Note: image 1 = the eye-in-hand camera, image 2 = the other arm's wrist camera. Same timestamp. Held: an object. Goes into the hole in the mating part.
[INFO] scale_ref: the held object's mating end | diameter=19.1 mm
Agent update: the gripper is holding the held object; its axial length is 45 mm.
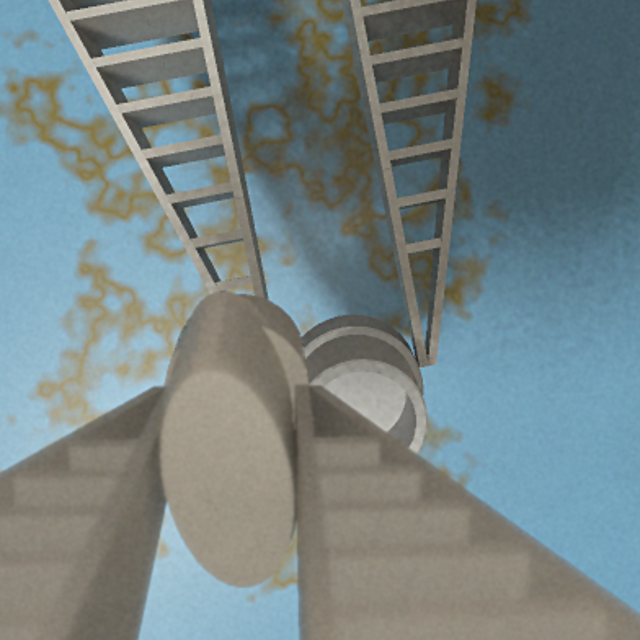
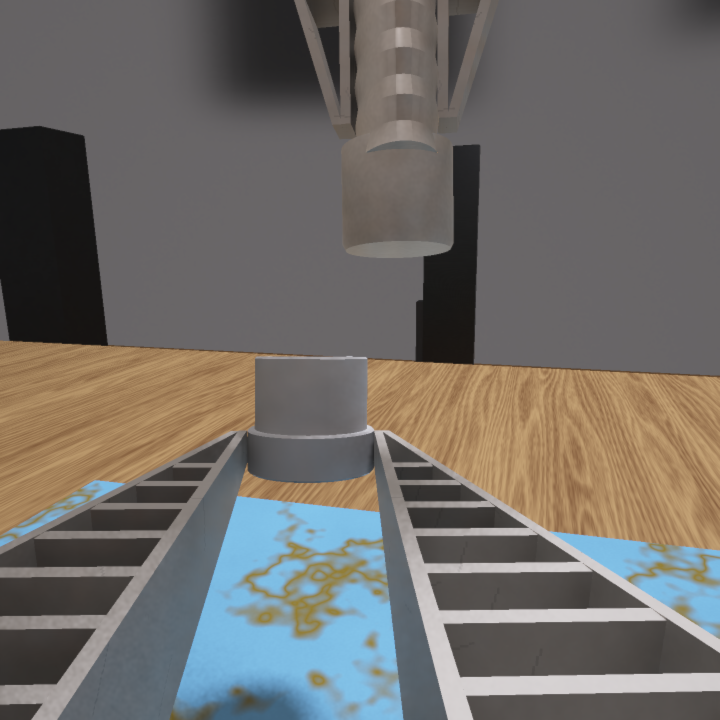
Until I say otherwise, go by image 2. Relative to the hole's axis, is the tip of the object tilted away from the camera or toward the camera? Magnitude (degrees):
Away, 1°
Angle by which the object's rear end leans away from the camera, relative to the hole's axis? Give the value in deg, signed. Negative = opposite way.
-1
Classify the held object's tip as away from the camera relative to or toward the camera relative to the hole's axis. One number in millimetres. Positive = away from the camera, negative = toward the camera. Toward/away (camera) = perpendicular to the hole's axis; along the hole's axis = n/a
-22.6
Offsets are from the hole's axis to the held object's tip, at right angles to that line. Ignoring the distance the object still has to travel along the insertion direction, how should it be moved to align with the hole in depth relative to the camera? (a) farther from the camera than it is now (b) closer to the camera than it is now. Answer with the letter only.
a
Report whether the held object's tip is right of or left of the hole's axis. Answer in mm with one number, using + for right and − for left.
16.4
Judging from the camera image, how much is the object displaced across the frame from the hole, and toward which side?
16.4 mm toward the right
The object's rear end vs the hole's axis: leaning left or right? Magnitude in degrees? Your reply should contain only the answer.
Left, 1°
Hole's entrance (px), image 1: [361, 424]
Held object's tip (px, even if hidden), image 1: [240, 354]
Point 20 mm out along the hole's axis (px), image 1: [372, 474]
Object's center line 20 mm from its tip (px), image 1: [236, 399]
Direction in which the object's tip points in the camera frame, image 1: [-0.09, -0.19, 0.98]
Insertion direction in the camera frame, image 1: [-0.07, -0.21, 0.97]
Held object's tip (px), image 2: [397, 250]
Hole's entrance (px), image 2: [311, 356]
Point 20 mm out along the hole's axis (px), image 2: [312, 262]
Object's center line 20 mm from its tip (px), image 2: [396, 133]
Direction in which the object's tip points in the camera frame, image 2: [0.02, 1.00, 0.03]
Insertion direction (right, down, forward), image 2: [0.00, 1.00, 0.01]
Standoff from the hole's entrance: 18.7 mm
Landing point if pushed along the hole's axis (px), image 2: [397, 357]
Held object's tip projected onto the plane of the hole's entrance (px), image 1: [245, 319]
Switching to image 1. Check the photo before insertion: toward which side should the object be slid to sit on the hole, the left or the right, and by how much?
The right, 18.8 mm
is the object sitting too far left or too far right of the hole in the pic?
too far left
